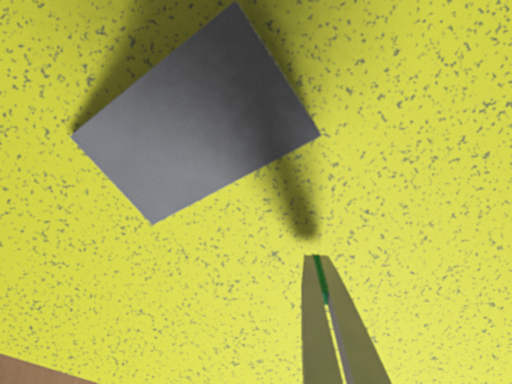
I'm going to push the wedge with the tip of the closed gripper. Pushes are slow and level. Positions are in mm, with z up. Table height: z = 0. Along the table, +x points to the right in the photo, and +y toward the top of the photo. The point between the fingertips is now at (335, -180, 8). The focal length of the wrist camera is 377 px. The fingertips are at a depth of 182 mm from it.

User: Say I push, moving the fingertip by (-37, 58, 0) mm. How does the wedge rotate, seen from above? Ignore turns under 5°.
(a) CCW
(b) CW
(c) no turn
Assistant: c

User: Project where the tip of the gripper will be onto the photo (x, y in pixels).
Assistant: (235, 144)

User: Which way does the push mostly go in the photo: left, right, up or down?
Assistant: up

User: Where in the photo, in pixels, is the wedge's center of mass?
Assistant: (210, 115)

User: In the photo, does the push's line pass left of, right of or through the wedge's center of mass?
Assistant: Through it

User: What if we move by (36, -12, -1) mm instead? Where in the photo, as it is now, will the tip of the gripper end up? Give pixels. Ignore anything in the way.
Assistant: (384, 278)

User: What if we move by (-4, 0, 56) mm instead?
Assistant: (327, 354)
